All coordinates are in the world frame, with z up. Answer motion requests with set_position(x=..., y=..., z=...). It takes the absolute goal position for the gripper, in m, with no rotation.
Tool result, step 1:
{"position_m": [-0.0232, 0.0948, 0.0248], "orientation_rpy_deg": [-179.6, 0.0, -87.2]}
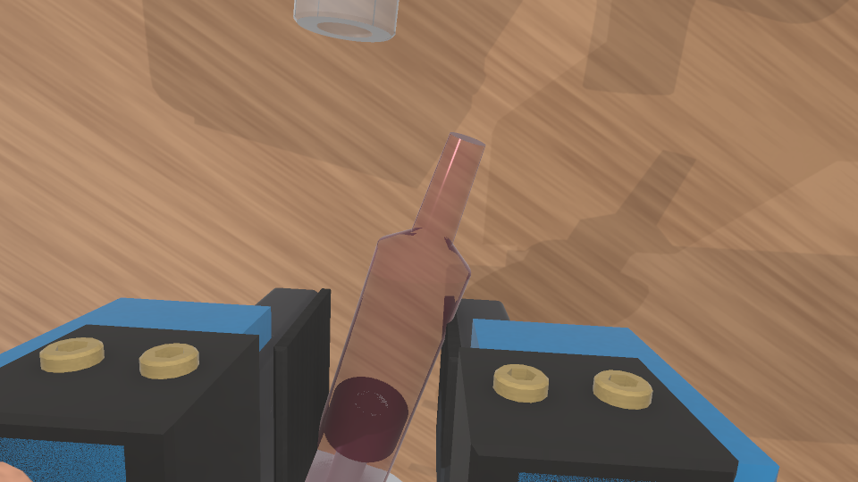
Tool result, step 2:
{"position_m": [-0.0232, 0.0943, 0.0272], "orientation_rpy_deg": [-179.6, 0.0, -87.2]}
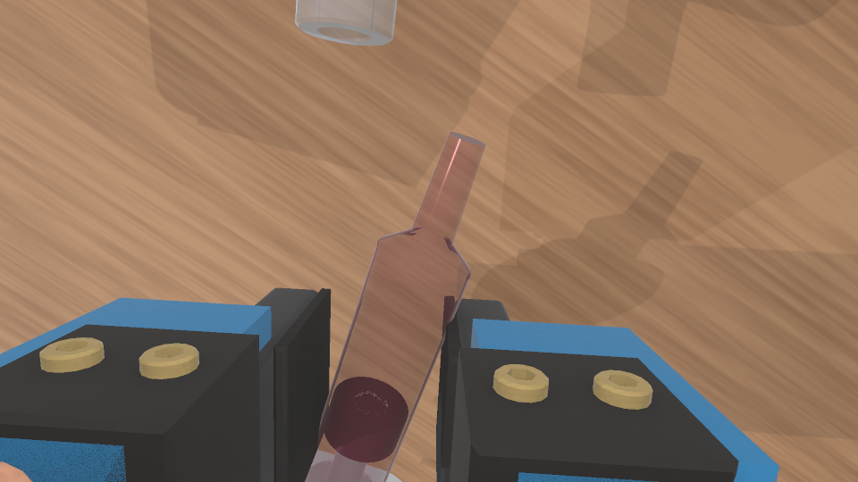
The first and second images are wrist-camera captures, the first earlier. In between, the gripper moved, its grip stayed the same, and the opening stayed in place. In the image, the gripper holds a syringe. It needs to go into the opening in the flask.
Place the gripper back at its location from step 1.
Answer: set_position(x=-0.0232, y=0.0948, z=0.0248)
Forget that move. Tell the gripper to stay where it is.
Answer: set_position(x=-0.0232, y=0.0943, z=0.0272)
